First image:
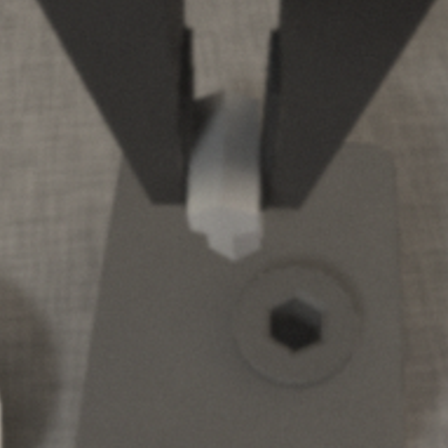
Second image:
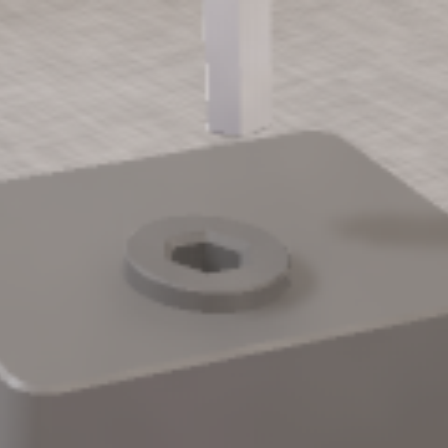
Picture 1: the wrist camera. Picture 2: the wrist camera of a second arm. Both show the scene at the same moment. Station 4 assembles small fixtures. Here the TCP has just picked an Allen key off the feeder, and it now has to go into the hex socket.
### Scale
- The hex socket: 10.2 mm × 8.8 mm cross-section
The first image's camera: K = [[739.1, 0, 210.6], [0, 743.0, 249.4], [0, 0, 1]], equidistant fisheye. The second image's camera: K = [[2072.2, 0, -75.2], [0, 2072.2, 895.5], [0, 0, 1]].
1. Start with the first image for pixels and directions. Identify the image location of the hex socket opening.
(296, 321)
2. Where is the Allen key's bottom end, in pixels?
(235, 235)
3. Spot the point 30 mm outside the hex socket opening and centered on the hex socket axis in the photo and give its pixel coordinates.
(319, 231)
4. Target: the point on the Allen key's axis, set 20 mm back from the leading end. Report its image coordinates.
(230, 180)
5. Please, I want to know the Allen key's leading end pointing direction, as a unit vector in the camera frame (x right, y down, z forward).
[0.07, 0.35, 0.93]
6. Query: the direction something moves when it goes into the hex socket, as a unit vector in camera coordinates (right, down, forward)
[0.00, 0.48, 0.88]
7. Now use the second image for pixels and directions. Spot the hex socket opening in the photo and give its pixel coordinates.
(207, 251)
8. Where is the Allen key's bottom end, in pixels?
(239, 124)
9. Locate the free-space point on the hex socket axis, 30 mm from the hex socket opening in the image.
(239, 12)
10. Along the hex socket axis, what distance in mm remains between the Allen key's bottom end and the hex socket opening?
10.7 mm
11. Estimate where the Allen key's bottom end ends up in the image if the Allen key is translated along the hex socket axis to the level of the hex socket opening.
(228, 203)
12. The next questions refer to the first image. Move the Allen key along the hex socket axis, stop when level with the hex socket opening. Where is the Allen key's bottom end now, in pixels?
(233, 265)
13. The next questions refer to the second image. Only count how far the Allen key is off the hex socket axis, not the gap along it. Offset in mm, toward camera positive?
-14.7 mm
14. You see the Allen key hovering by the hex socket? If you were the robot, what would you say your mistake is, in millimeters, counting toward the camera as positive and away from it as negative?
-14.7 mm
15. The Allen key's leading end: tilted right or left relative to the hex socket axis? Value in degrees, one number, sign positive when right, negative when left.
9
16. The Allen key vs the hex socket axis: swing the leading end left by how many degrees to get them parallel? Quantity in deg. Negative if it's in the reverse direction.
9
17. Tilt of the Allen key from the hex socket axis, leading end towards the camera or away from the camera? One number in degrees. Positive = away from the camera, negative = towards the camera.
2
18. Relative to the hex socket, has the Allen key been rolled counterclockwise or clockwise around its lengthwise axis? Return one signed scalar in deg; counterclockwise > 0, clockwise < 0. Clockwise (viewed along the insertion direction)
2
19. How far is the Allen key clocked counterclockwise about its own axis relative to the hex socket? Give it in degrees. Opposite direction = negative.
2
